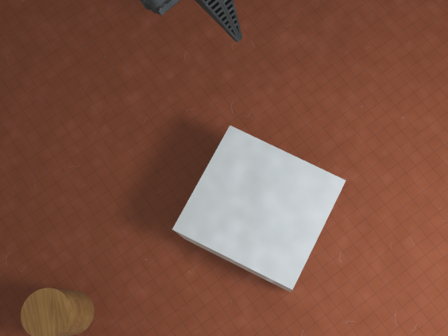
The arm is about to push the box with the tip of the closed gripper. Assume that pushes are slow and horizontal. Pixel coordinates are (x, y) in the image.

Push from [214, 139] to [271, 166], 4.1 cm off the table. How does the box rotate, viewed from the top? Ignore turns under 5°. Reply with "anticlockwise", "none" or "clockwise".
clockwise
